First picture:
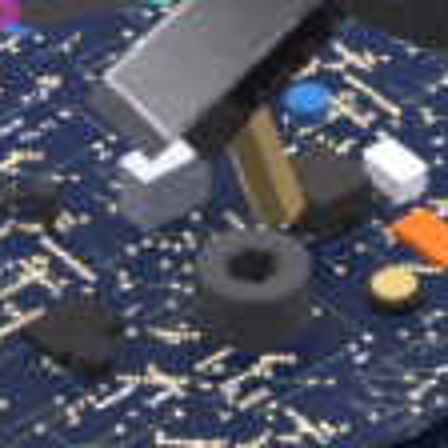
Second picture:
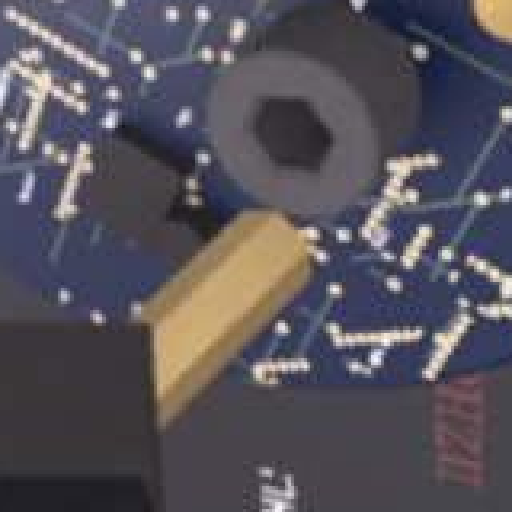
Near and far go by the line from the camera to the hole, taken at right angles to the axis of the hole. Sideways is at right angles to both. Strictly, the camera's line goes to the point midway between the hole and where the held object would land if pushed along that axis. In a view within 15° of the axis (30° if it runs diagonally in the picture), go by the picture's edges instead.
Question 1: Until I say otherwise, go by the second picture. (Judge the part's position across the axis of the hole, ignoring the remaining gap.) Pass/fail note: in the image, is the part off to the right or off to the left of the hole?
Off to the right
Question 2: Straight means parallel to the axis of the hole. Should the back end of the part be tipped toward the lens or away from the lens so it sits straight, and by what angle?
Toward the lens, 16°
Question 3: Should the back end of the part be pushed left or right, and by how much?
Right, 5°
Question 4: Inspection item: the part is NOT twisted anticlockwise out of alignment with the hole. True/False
False
